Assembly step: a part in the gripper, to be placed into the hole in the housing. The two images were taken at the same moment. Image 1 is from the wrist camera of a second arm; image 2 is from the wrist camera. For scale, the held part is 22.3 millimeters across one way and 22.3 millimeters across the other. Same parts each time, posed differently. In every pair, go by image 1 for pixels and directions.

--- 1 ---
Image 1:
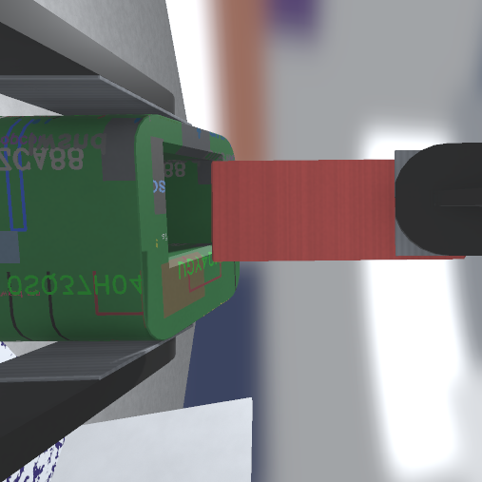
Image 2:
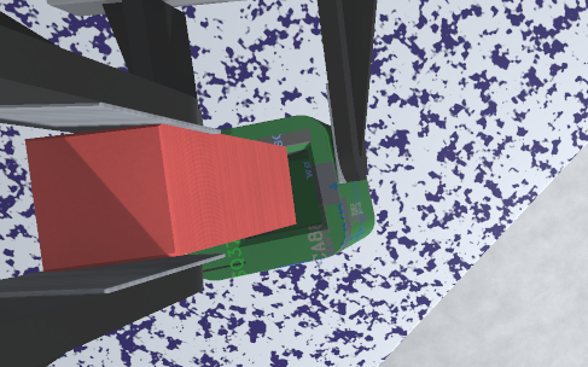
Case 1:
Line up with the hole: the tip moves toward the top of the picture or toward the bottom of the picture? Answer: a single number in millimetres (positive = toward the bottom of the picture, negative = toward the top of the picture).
-2.3

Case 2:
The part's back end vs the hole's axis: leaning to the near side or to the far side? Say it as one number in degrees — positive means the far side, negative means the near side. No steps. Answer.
1

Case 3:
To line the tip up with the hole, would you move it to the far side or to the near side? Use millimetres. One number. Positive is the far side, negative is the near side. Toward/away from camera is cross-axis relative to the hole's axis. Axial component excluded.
1.7

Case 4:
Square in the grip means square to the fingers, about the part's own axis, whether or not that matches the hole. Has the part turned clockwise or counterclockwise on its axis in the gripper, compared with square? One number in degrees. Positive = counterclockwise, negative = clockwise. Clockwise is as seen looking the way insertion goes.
5

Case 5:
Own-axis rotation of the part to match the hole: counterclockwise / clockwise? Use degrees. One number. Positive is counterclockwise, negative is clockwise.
4

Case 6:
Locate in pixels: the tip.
[232, 212]

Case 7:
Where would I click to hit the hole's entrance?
[199, 203]

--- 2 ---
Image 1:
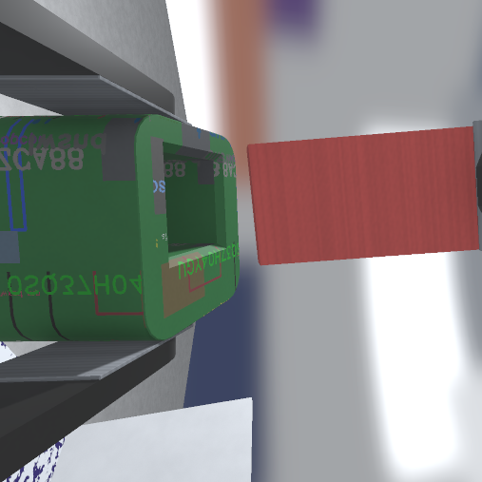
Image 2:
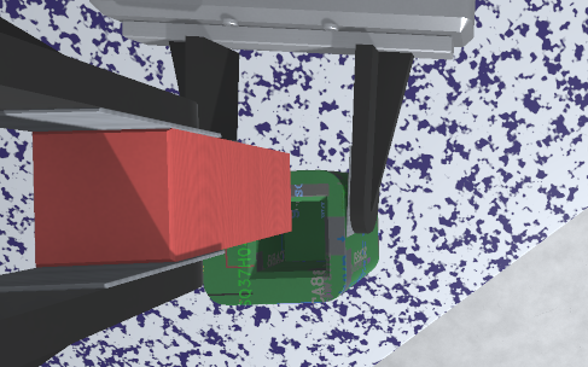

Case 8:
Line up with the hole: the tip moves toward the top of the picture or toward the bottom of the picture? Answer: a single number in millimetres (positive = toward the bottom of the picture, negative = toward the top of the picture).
-0.2

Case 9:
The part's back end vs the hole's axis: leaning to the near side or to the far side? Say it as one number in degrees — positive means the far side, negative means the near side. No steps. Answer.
-1

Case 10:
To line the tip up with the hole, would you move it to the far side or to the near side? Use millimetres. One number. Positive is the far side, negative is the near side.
15.3

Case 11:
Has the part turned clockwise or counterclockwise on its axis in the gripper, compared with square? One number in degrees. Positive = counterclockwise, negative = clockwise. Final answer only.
0

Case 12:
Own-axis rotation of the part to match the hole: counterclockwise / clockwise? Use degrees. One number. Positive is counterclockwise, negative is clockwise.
0

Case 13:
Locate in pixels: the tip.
[271, 203]

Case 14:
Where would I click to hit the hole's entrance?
[199, 203]

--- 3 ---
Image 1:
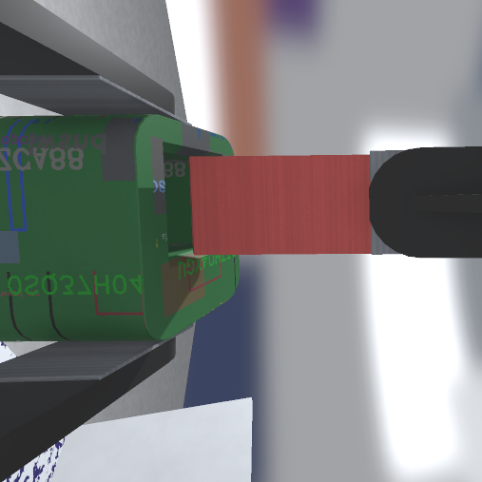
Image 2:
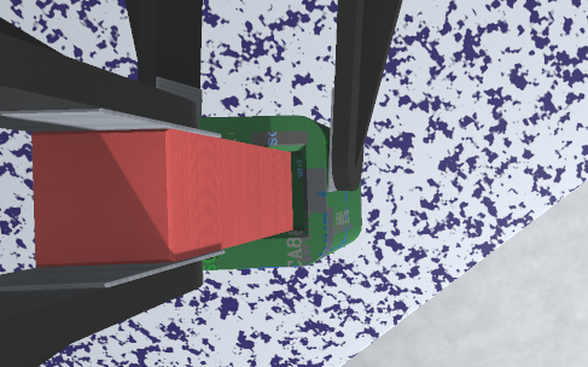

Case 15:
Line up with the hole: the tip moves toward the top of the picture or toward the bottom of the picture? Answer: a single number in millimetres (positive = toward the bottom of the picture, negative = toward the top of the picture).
-0.3

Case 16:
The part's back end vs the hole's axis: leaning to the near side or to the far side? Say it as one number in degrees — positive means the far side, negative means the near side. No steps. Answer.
0

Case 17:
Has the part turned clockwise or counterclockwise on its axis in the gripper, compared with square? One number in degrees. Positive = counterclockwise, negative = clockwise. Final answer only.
0

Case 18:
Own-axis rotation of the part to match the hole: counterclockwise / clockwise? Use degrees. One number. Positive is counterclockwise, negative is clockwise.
0

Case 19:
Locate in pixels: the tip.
[213, 204]

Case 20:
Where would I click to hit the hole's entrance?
[199, 203]

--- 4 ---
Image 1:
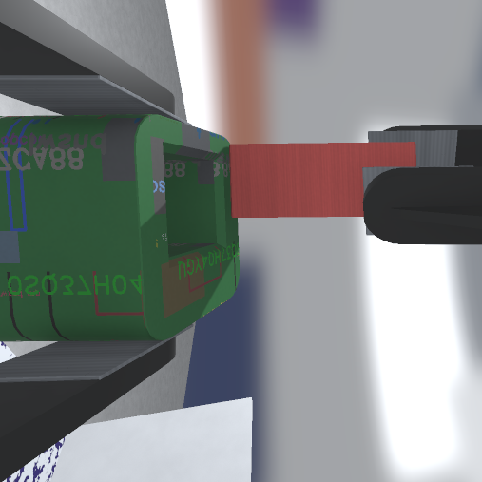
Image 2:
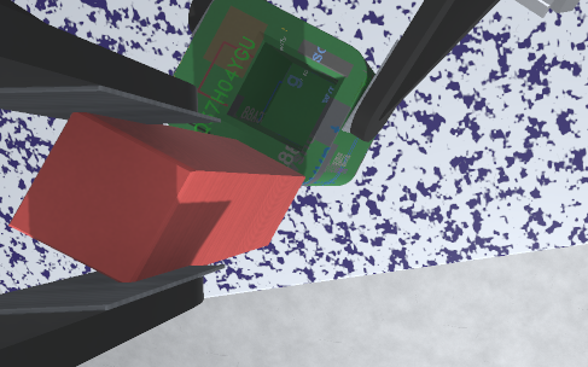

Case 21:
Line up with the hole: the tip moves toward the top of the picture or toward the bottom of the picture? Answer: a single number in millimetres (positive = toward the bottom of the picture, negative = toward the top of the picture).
5.9

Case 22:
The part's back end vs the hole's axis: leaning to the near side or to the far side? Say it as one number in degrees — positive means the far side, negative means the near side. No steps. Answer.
0

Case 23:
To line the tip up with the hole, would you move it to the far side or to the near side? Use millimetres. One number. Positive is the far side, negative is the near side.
-28.3

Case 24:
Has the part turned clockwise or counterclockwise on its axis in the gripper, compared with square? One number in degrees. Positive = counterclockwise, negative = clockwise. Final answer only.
-30

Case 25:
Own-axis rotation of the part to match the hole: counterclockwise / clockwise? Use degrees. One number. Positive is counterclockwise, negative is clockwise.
1

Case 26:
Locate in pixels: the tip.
[244, 182]

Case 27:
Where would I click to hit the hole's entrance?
[199, 203]
